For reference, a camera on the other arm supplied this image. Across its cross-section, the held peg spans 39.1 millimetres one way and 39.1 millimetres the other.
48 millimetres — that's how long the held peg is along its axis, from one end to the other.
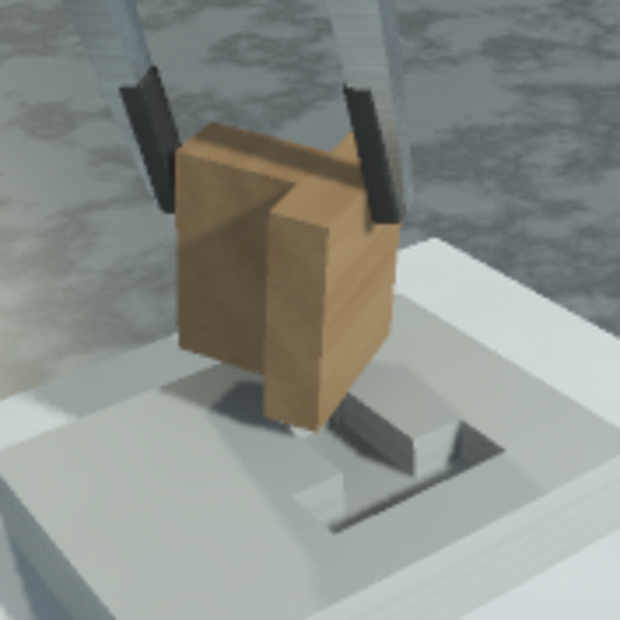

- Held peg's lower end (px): (273, 355)
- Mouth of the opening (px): (361, 442)
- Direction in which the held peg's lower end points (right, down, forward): [-0.10, 0.80, 0.59]
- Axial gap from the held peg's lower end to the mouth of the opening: 6 mm
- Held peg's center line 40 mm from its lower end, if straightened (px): (258, 186)
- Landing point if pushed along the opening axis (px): (275, 379)
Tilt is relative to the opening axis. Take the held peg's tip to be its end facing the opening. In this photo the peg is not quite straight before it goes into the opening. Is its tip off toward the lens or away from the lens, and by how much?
Away from the lens, 6°
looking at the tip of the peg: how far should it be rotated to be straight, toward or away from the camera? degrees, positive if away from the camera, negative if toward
-6°
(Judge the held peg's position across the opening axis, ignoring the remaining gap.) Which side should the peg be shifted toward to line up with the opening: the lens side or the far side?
the lens side
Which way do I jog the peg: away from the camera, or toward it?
toward
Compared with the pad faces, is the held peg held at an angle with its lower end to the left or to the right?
Left
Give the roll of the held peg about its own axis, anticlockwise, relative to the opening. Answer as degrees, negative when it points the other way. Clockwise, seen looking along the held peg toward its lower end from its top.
31
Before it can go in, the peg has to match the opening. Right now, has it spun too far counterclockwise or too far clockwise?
counterclockwise
